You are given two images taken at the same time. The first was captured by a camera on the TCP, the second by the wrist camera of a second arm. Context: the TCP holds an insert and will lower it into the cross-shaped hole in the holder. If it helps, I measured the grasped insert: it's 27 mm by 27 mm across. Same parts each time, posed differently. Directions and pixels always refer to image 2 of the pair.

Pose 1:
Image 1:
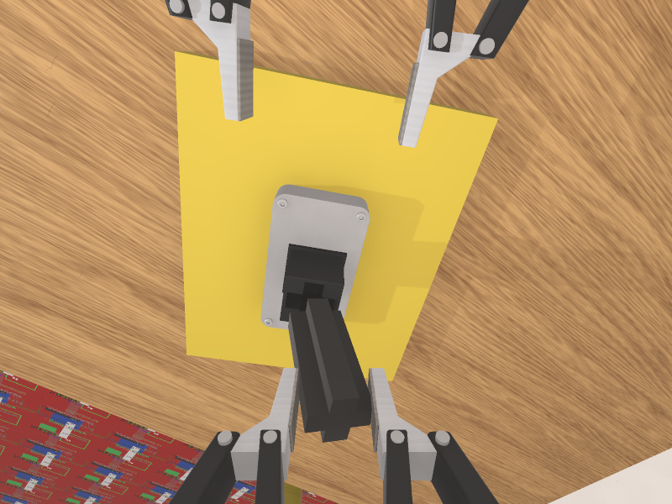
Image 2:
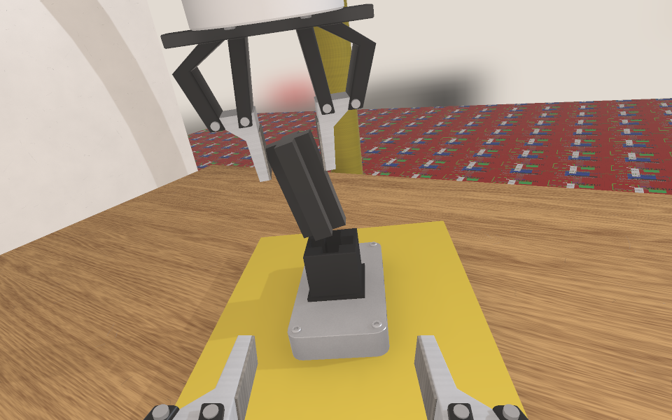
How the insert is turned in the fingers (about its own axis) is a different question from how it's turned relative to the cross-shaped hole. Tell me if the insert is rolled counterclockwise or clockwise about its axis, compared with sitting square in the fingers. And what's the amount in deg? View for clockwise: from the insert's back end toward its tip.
clockwise, 9°
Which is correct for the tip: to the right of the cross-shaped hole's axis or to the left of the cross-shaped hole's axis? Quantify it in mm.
left, 2 mm
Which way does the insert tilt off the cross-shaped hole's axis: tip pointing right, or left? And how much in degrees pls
right, 13°
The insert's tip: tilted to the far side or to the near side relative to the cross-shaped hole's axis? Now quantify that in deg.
near side, 2°
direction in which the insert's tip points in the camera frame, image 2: [0.35, 0.86, 0.37]

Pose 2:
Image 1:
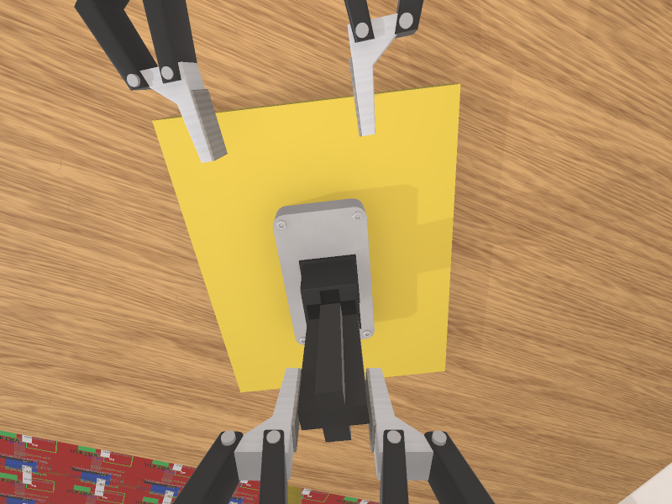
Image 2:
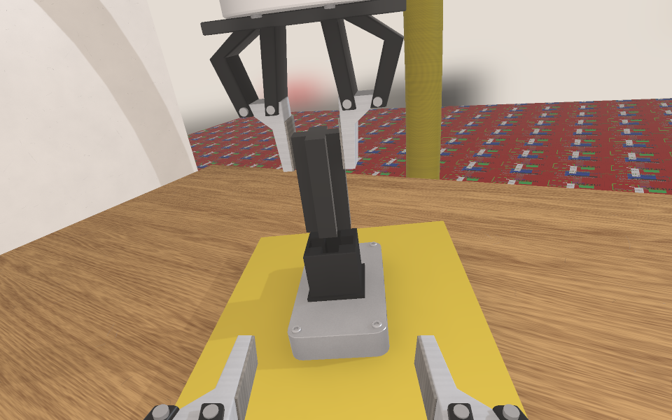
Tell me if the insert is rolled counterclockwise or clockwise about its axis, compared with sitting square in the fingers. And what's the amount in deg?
counterclockwise, 8°
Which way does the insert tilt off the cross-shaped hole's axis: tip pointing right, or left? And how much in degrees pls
left, 1°
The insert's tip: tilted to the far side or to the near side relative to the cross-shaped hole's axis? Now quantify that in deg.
far side, 2°
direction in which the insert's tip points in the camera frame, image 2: [0.11, 0.89, 0.44]

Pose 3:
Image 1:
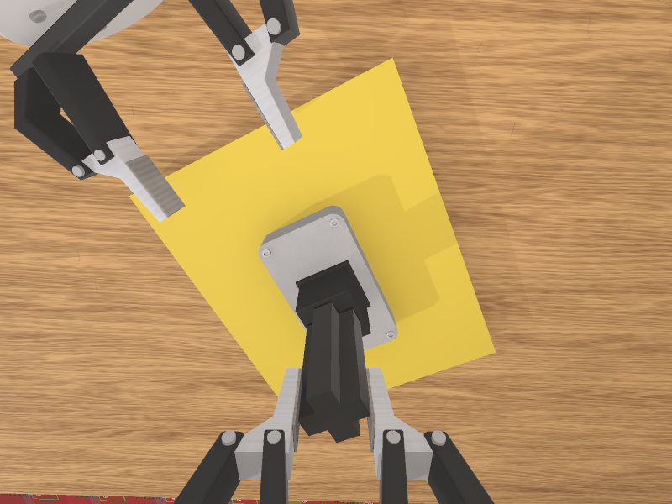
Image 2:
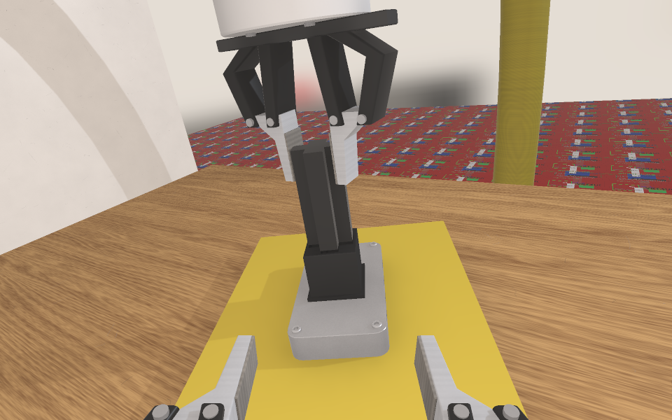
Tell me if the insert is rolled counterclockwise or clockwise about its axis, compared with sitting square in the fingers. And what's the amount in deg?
counterclockwise, 25°
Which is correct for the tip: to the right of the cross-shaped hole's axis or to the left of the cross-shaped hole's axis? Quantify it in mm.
0 mm
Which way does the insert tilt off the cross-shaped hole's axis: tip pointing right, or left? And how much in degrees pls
0°
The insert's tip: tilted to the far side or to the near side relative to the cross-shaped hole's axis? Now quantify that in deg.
0°
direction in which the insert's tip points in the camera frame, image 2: [0.14, 0.90, 0.40]

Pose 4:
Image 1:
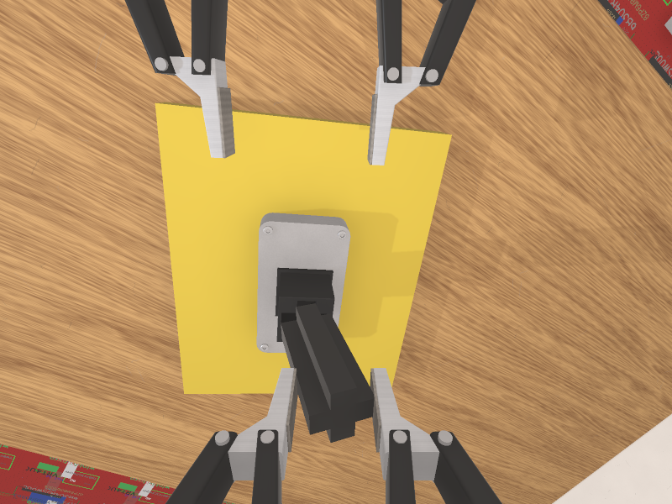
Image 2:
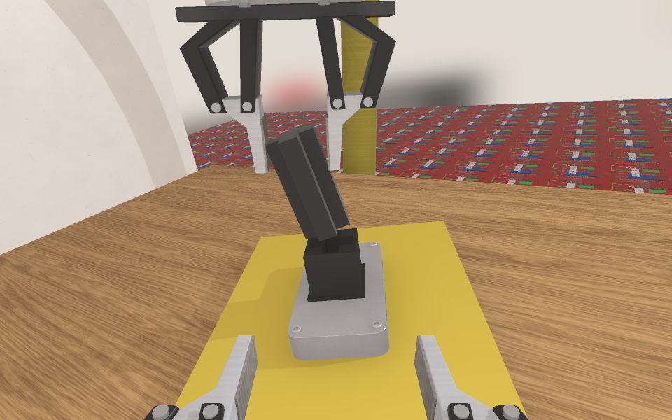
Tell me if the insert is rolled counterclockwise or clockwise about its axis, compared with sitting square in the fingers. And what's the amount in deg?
0°
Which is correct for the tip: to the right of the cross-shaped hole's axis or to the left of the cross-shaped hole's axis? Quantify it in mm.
left, 1 mm
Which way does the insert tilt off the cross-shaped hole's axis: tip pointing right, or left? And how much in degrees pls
right, 12°
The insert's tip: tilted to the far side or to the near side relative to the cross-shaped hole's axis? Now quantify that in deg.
near side, 1°
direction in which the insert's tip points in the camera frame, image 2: [0.34, 0.86, 0.38]

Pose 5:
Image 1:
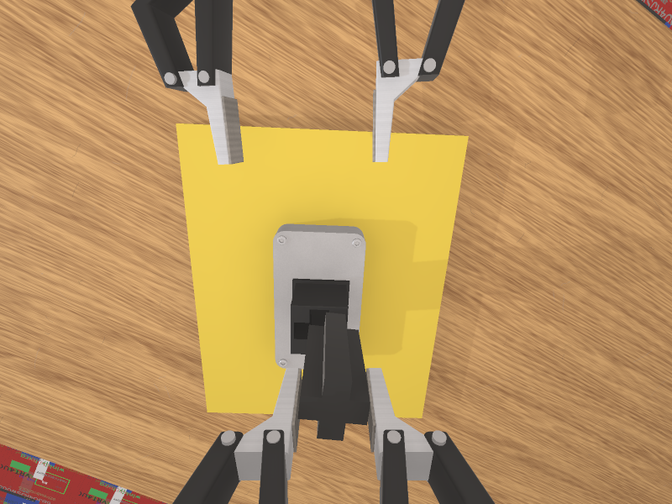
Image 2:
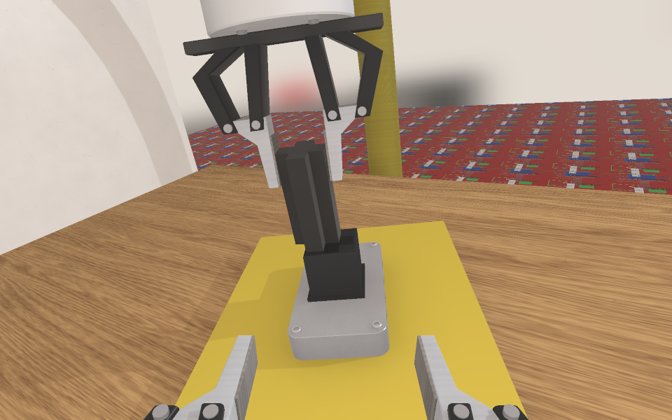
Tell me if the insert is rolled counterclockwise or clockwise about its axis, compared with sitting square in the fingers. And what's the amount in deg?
clockwise, 7°
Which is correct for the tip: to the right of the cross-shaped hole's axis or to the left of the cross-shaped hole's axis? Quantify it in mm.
left, 7 mm
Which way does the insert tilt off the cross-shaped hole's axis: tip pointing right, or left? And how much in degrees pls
right, 1°
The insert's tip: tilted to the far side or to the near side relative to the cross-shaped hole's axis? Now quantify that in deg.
far side, 5°
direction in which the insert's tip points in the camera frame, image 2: [0.14, 0.86, 0.48]

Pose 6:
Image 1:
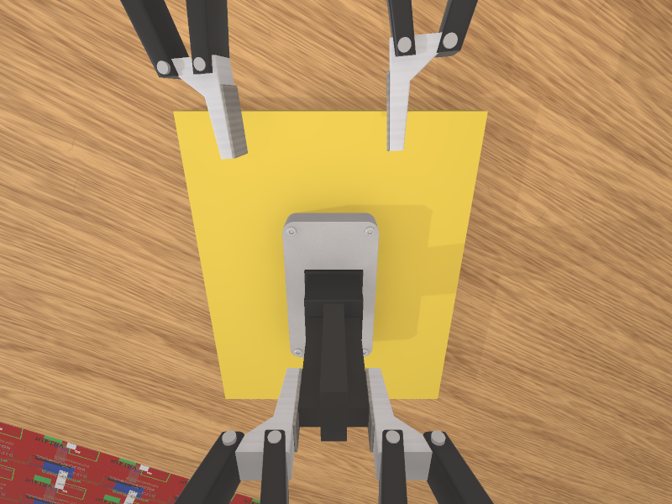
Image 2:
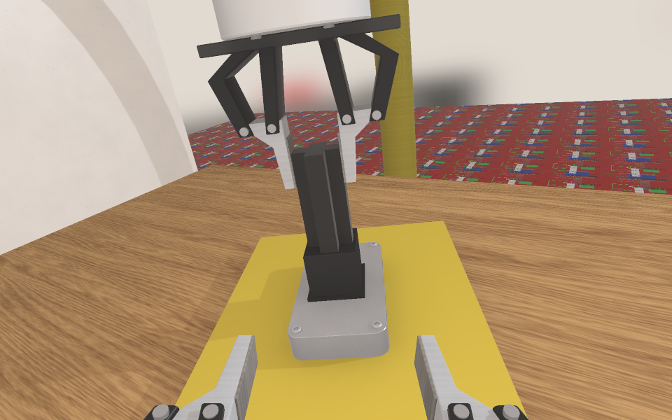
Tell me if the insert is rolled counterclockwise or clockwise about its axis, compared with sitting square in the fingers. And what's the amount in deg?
0°
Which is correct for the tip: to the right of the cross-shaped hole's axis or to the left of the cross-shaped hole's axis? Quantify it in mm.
0 mm
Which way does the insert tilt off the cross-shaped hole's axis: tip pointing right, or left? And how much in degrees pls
0°
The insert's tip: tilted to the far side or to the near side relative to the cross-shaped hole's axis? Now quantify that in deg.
0°
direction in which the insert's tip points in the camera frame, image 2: [0.14, 0.90, 0.40]
